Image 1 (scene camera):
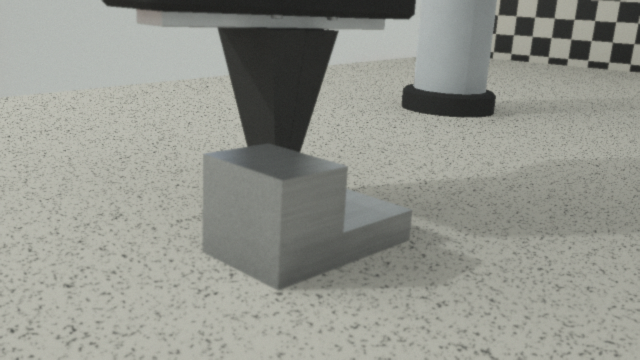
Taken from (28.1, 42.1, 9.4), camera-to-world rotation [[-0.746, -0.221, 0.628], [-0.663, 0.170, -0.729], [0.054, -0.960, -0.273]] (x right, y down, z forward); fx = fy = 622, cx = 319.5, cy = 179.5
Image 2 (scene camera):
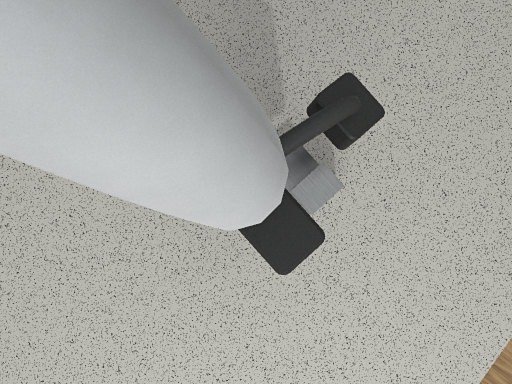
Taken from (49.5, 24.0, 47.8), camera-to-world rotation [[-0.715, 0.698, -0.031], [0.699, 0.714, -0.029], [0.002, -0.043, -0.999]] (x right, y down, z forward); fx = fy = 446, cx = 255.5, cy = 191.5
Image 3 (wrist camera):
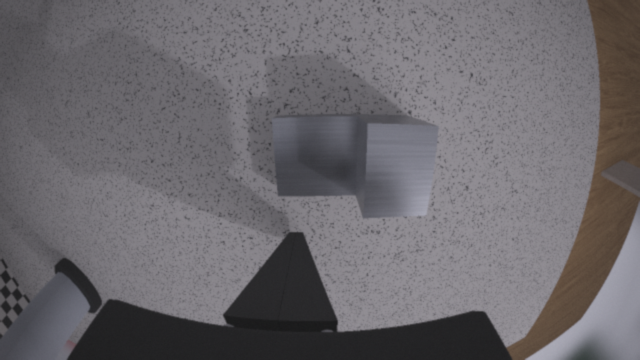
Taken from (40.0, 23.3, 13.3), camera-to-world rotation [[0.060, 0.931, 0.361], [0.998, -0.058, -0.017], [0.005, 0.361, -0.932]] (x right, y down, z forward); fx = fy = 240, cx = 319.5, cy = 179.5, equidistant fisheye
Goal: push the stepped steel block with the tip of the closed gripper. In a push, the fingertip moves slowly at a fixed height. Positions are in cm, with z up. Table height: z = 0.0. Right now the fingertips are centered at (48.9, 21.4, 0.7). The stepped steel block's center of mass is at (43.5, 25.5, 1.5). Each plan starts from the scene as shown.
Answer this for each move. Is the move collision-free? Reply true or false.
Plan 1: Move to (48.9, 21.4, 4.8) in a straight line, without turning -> true
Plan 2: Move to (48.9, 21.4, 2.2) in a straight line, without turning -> true
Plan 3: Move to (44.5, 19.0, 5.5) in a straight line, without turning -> true
